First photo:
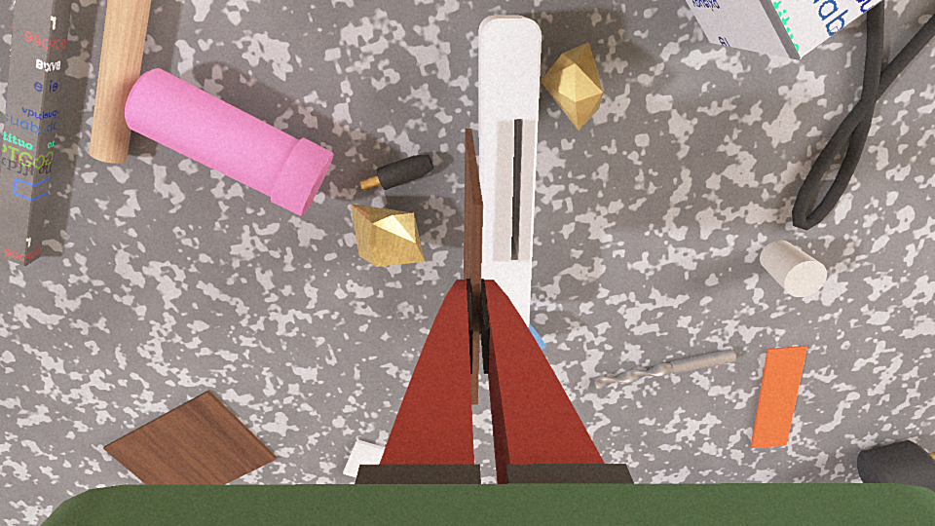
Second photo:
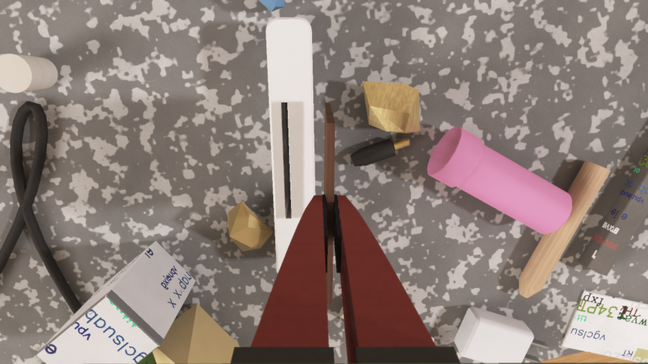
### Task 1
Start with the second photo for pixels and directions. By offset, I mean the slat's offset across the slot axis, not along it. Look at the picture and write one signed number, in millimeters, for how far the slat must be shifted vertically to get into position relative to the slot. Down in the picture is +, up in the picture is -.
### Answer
+1.0 mm

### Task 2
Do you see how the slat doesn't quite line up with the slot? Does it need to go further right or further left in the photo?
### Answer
It needs to go further left.
